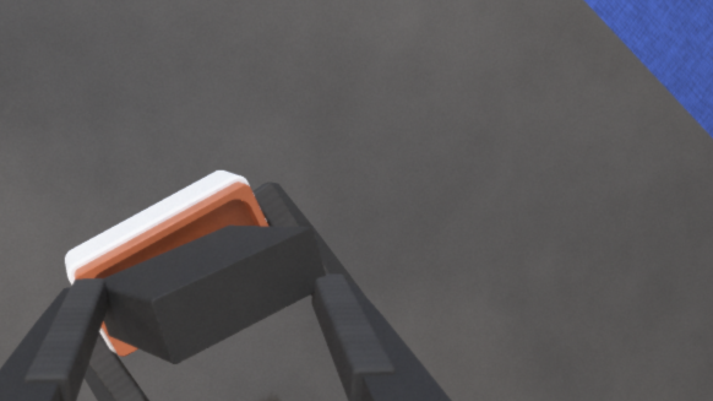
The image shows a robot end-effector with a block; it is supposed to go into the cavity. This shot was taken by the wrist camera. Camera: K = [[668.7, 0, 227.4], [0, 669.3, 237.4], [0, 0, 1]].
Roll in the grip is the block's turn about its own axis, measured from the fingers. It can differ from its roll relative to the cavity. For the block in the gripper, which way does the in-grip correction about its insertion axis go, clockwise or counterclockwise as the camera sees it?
clockwise
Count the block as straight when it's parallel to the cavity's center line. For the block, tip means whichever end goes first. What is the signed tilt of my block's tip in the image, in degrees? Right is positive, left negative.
-15°
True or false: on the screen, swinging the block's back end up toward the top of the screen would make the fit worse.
True
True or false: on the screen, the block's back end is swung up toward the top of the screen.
True
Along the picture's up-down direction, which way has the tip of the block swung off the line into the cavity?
Downward
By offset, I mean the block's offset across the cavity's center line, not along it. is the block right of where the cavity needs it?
no
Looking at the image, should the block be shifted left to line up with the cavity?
No
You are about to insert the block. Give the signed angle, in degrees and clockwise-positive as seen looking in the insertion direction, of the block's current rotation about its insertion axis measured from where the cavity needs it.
+10°
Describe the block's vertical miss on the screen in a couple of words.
Too far up
